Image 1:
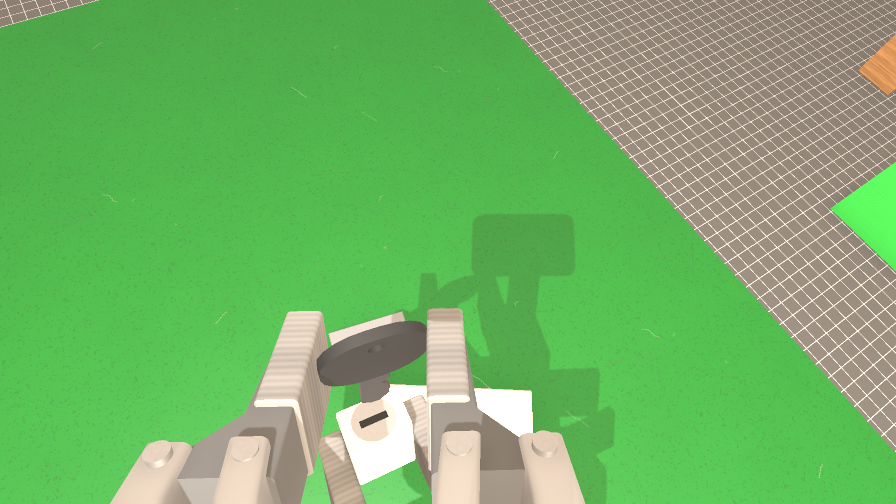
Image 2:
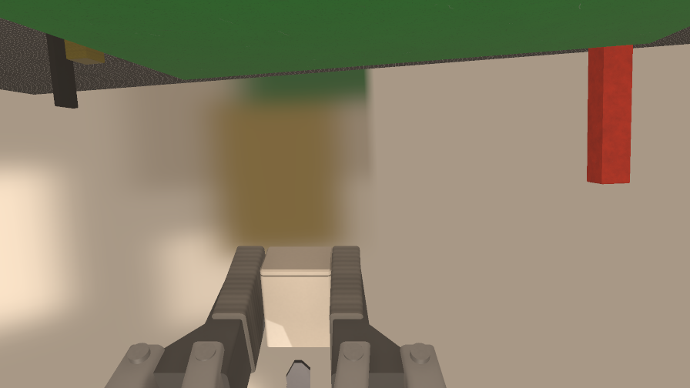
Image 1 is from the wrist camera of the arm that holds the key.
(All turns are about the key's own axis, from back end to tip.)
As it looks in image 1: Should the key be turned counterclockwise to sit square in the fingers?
No
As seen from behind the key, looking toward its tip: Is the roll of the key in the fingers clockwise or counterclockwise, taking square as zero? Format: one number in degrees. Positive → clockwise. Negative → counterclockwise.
-20
